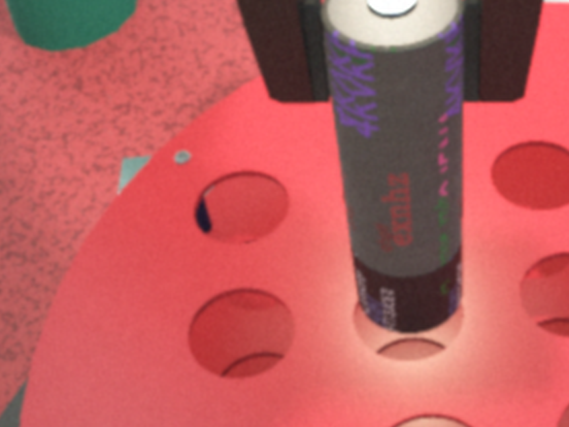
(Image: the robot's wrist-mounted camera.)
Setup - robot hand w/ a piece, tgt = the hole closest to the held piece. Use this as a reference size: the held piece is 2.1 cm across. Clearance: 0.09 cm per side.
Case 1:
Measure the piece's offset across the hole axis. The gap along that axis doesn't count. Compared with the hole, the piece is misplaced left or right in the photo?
Right
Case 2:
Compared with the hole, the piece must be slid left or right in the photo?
Left
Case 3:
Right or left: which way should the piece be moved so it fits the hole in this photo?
left
